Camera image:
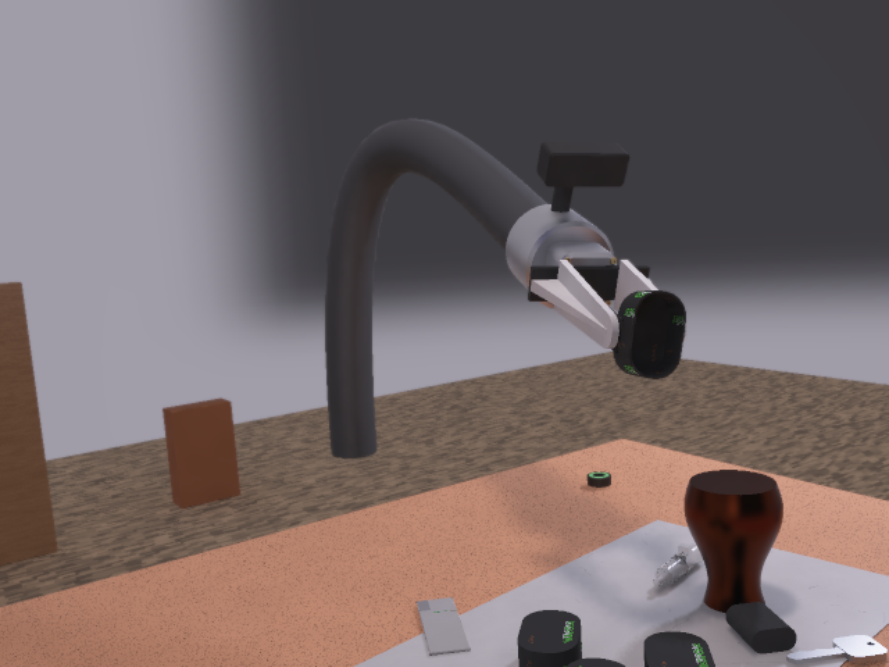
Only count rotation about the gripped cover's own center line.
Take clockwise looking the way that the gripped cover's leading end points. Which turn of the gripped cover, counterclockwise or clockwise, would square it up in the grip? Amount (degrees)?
9° clockwise
